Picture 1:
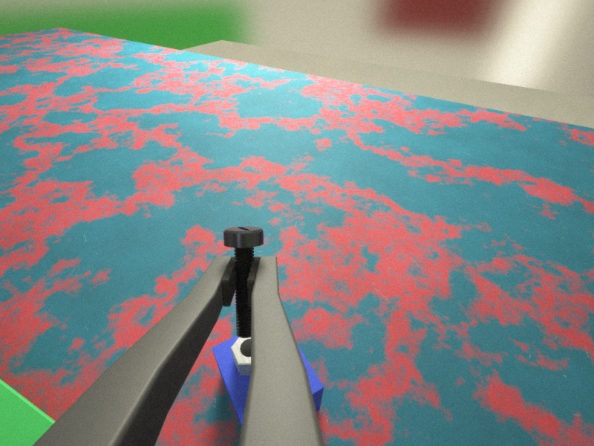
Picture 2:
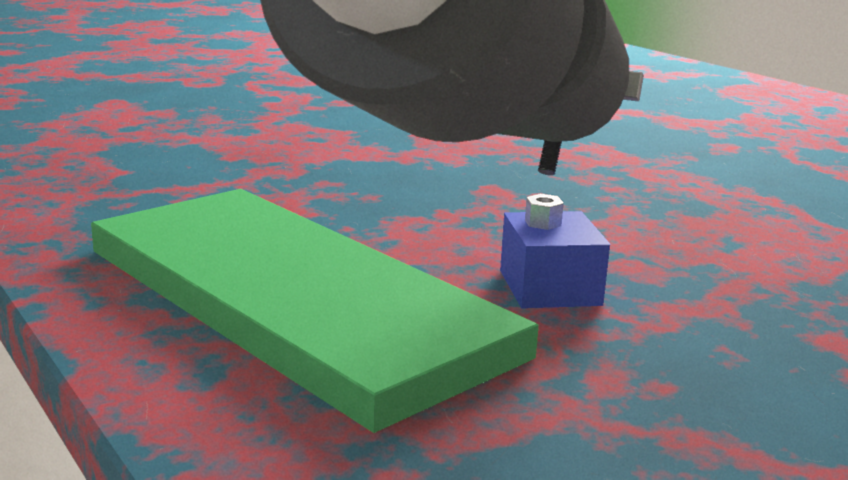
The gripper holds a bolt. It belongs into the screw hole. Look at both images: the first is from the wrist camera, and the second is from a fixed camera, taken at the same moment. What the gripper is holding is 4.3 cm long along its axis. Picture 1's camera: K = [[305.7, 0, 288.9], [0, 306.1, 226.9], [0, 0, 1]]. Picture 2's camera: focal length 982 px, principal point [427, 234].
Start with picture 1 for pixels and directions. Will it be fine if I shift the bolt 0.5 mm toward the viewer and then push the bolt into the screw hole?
No. That move goes the wrong way. Tilt the bolt's rear end 8 deg to the left and 33 deg toward the viewer, pivoting on its tip. Shift the bolt 0.5 mm away from the viewer. Then slide it straight in.
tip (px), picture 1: [246, 333]
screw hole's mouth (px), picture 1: [249, 347]
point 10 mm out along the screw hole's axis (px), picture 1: [247, 335]
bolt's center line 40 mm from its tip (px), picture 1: [243, 235]
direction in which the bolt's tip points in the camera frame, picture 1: [0.01, 0.99, 0.13]
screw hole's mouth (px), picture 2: [545, 199]
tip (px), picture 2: [546, 172]
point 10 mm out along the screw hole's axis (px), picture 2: [546, 177]
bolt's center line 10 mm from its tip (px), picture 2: [551, 150]
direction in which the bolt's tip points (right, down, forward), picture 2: [-0.22, 0.95, -0.20]
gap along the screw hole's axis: 12.4 mm
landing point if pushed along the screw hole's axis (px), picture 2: [544, 200]
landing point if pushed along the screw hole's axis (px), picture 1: [248, 349]
